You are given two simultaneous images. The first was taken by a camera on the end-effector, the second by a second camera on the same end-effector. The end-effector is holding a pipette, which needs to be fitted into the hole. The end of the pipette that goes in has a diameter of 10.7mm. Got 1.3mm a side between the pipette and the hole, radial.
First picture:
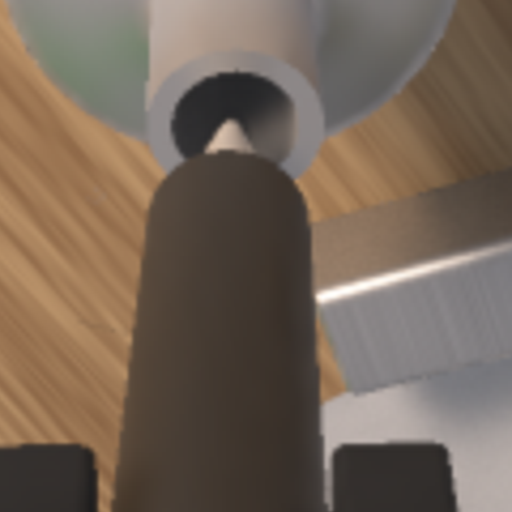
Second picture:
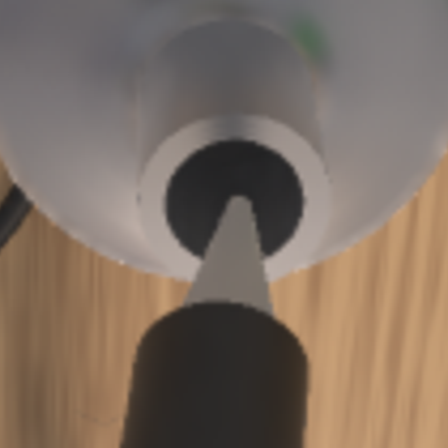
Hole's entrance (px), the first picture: (235, 126)
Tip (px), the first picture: (231, 131)
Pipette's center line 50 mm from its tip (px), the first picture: (224, 353)
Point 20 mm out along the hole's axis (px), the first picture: (238, 238)
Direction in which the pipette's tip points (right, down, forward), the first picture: [0.04, -0.32, 0.95]
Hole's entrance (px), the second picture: (234, 203)
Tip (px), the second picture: (239, 205)
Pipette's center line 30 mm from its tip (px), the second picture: (216, 412)
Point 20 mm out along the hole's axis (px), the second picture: (241, 303)
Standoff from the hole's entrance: 0.4 mm
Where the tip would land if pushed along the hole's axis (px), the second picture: (239, 204)
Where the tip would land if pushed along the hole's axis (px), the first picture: (231, 129)
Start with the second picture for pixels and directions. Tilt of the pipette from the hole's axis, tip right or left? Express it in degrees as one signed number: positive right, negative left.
6
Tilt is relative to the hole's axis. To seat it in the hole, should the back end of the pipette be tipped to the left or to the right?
right
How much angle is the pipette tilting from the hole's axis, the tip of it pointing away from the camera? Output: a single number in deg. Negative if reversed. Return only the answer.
-9
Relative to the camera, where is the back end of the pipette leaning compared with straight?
Away from the camera
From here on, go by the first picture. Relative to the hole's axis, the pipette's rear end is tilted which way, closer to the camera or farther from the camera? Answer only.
Closer
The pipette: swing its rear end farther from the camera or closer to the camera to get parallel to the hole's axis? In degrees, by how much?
Farther, 11 degrees
